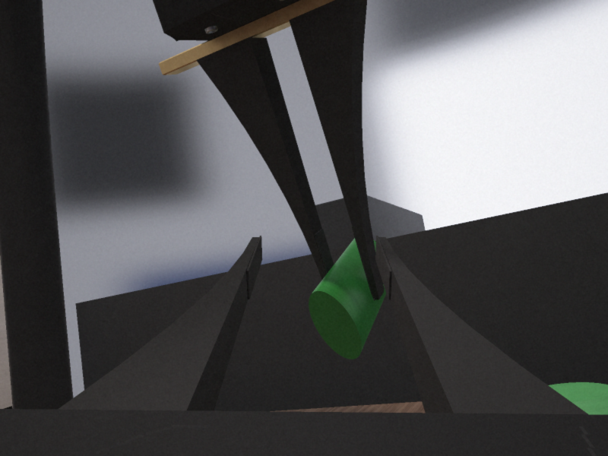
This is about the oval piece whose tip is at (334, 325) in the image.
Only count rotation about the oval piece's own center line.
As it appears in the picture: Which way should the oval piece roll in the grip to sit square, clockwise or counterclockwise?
clockwise
